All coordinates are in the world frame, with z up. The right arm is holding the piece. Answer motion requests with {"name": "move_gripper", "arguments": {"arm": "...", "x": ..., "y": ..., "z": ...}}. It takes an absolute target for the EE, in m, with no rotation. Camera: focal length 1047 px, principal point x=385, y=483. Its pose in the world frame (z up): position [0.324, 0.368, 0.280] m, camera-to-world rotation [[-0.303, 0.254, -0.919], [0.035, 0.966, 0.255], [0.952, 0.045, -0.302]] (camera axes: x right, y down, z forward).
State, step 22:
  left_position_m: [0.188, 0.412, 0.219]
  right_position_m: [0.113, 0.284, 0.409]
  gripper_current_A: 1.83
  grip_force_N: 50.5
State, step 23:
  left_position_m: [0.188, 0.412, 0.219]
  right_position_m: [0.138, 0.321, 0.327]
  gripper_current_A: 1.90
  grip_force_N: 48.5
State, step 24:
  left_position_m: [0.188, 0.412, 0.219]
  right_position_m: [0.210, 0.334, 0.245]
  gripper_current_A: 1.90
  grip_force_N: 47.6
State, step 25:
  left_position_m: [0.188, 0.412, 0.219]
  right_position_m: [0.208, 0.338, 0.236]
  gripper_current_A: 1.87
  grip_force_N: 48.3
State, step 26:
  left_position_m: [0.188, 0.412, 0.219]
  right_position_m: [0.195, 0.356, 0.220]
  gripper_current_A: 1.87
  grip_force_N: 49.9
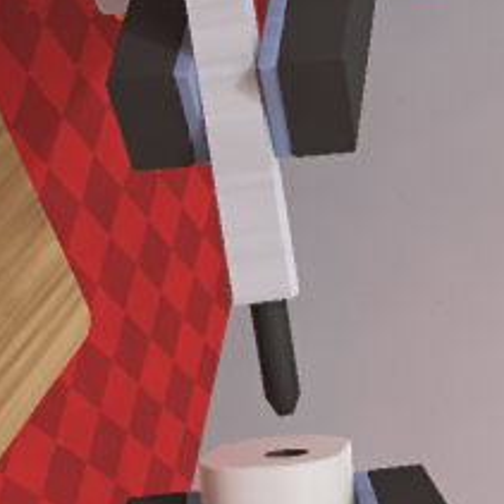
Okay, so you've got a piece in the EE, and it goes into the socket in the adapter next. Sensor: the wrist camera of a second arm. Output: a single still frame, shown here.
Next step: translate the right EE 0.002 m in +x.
{"name": "move_gripper", "arguments": {"arm": "right", "x": 0.197, "y": 0.356, "z": 0.220}}
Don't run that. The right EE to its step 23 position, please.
{"name": "move_gripper", "arguments": {"arm": "right", "x": 0.138, "y": 0.321, "z": 0.327}}
